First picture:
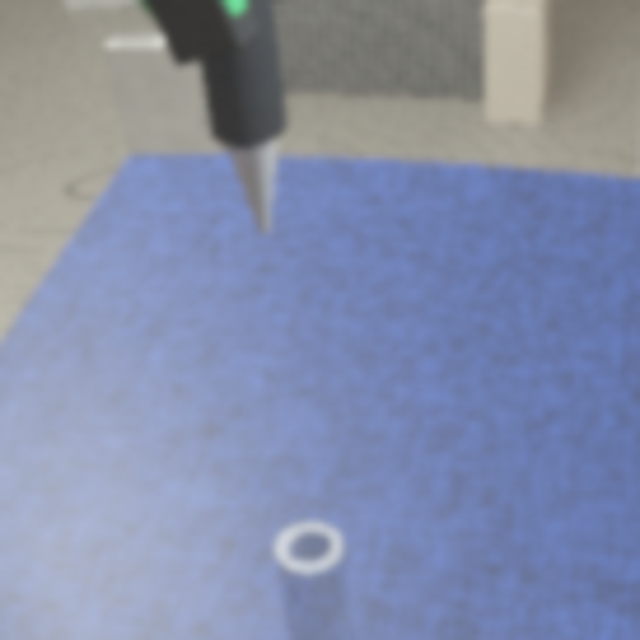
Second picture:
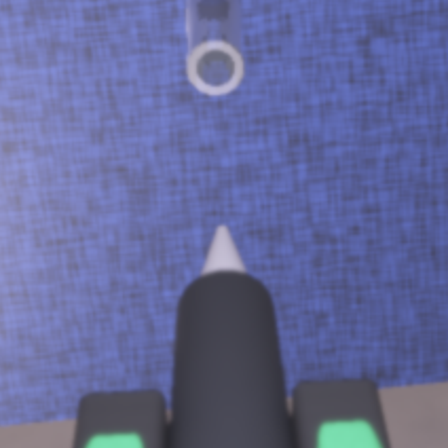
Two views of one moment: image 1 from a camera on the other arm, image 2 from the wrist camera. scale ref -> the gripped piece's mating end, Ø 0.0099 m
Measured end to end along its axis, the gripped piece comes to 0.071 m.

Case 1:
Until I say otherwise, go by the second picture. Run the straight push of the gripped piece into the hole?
Yes. It's lined up and straight, so slide it straight in.
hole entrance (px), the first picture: (309, 546)
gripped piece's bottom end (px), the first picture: (264, 232)
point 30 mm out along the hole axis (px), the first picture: (296, 455)
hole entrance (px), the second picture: (215, 68)
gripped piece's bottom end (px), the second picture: (222, 230)
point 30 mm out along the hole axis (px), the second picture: (217, 106)
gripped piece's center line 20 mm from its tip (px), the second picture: (225, 302)
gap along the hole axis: 88.7 mm
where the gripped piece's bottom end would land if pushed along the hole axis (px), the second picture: (215, 68)
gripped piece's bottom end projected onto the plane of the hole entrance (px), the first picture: (309, 546)
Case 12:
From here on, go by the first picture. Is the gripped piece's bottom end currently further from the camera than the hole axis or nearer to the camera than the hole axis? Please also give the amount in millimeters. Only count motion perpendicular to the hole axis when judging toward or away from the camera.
0.0 mm
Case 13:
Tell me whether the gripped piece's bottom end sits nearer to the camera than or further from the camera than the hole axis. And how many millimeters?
0.0 mm
